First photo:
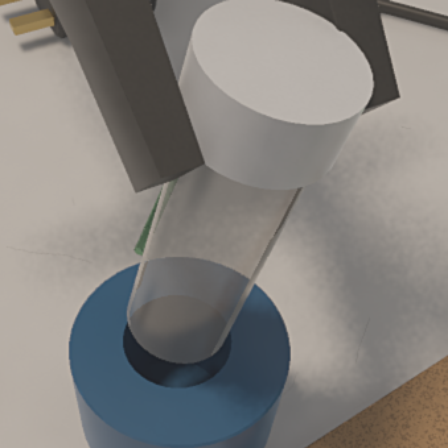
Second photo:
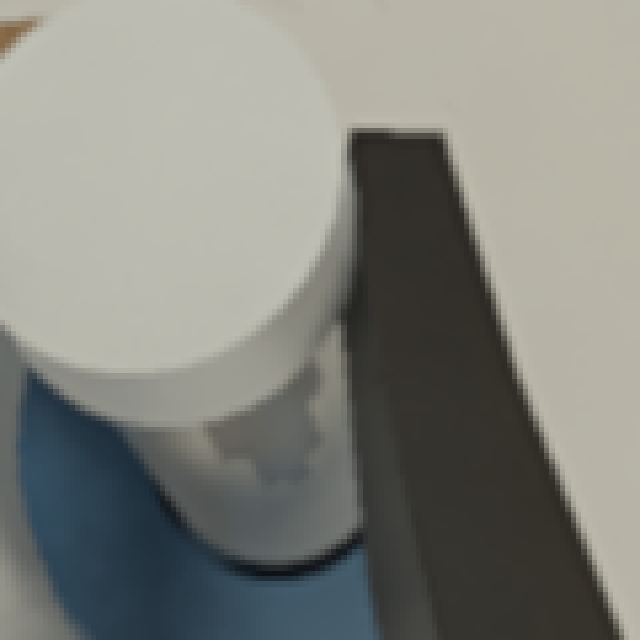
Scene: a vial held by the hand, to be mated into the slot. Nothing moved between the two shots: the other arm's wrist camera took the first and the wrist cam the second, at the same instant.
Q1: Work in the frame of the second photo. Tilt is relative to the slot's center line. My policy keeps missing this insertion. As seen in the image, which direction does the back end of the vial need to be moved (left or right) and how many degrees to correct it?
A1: Right, 10 degrees
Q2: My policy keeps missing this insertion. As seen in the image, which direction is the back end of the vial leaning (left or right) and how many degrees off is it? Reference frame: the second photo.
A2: Left, 10 degrees
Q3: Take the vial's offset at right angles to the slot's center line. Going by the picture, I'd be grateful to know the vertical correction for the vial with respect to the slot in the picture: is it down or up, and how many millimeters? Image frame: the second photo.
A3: Up, 0.6 mm
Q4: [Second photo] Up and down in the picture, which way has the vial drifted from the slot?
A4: Down
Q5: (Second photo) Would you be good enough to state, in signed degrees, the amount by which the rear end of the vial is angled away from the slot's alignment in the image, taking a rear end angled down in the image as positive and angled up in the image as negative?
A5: -4°
